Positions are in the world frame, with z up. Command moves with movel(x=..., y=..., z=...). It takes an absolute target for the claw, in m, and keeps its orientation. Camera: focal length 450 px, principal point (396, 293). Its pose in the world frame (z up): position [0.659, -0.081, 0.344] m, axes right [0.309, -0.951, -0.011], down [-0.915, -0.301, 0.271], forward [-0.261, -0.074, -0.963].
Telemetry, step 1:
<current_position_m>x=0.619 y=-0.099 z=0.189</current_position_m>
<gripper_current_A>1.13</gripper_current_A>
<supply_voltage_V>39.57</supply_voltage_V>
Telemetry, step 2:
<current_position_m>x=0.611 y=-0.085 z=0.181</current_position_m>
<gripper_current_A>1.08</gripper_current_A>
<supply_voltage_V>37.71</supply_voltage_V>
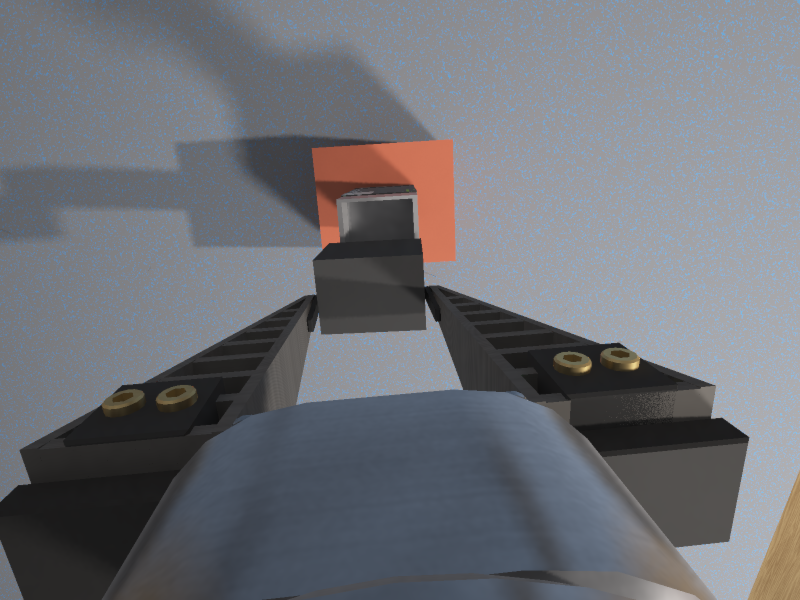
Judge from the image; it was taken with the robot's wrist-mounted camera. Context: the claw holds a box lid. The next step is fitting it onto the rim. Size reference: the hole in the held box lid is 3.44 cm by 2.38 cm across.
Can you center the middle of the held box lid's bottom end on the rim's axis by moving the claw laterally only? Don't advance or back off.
movel(x=0.630, y=-0.079, z=0.181)
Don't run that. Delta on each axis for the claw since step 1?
x=-0.008 y=0.014 z=-0.008
